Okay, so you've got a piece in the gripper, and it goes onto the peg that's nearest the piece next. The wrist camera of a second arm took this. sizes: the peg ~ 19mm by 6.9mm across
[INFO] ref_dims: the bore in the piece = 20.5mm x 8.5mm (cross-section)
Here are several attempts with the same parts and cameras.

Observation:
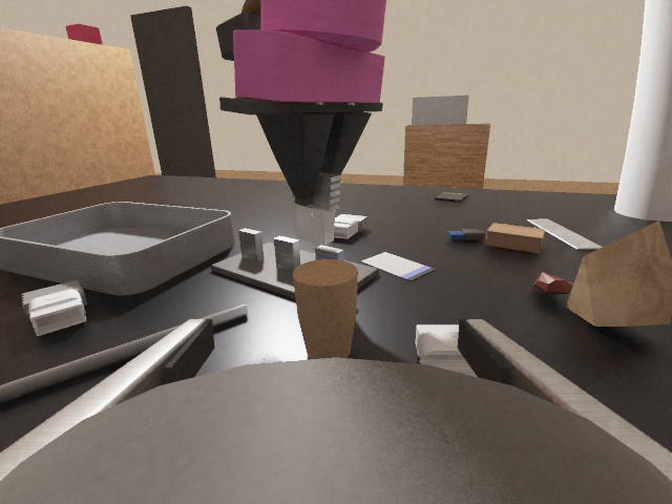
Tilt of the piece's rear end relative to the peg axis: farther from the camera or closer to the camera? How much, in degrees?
3° closer
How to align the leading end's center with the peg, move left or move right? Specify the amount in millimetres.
9.5 mm right
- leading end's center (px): x=314, y=238

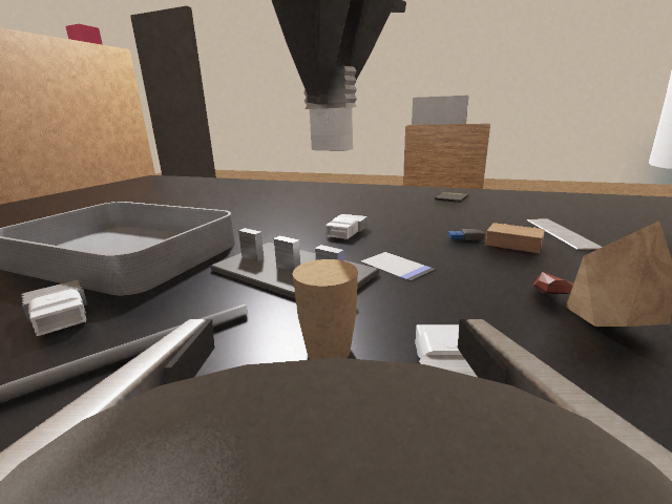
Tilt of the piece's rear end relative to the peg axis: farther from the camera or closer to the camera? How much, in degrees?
1° closer
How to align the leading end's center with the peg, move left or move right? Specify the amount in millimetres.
4.1 mm left
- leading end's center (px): x=332, y=149

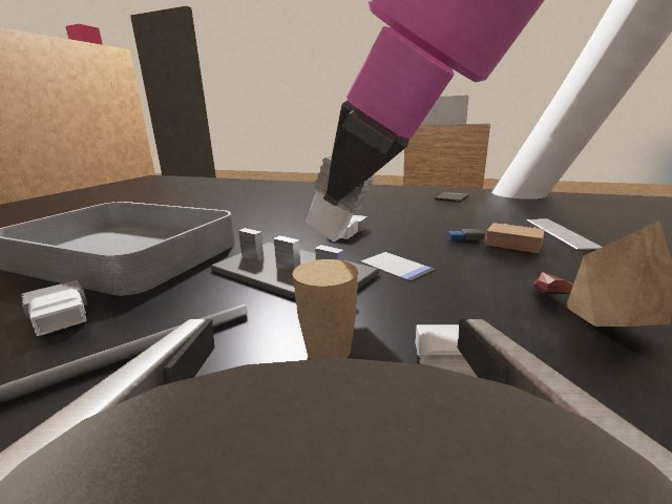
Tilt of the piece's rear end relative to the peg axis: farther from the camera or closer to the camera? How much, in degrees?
16° closer
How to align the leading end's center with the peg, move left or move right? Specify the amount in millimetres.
2.7 mm right
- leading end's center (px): x=324, y=229

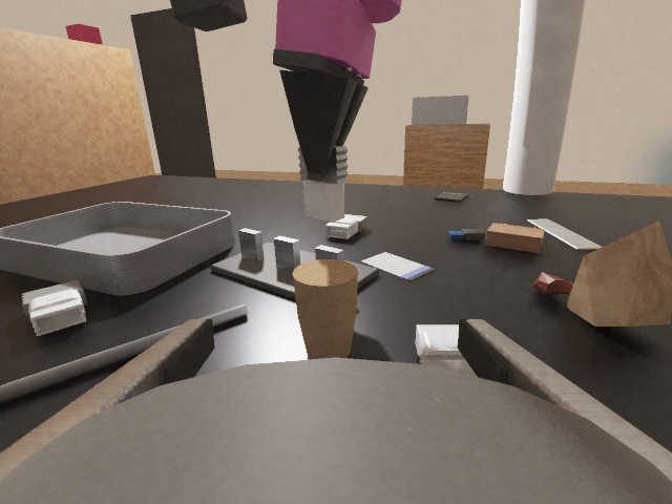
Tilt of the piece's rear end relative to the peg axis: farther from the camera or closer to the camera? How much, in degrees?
0°
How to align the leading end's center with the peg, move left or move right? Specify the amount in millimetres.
2.0 mm right
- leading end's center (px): x=325, y=217

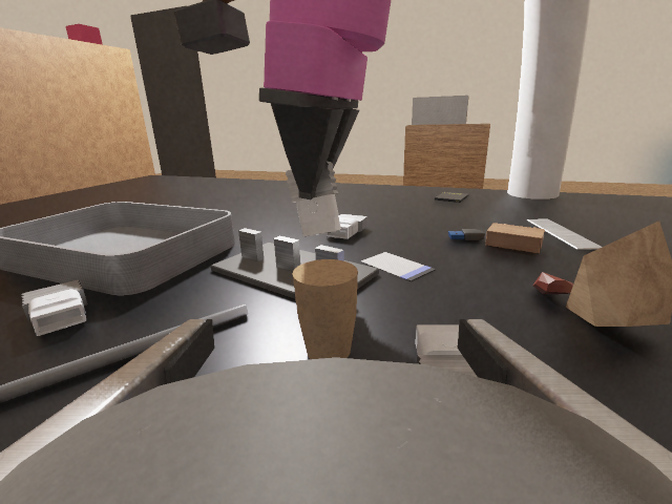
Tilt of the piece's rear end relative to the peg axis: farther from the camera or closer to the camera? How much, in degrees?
14° farther
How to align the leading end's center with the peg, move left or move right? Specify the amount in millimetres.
4.2 mm right
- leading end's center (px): x=322, y=233

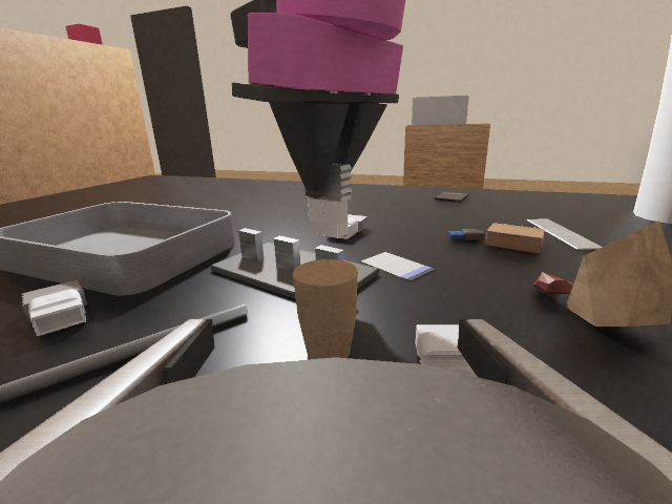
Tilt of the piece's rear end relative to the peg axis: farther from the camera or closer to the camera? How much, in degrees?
0°
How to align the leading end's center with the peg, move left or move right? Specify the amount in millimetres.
0.0 mm
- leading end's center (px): x=328, y=233

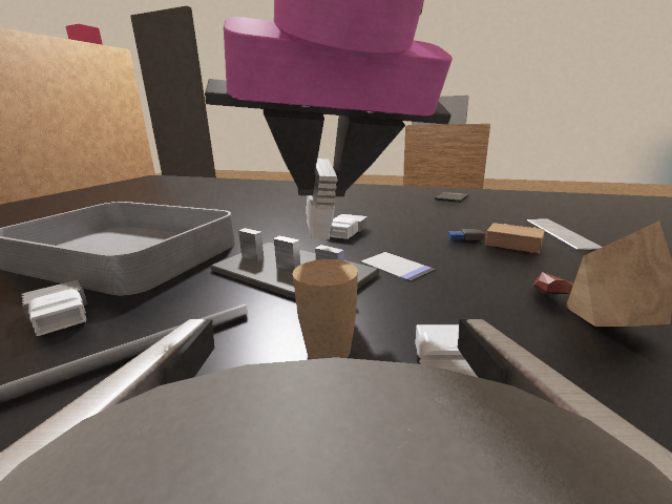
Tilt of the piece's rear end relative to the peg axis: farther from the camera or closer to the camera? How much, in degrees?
14° closer
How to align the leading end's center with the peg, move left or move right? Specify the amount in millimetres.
7.4 mm right
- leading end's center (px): x=317, y=229
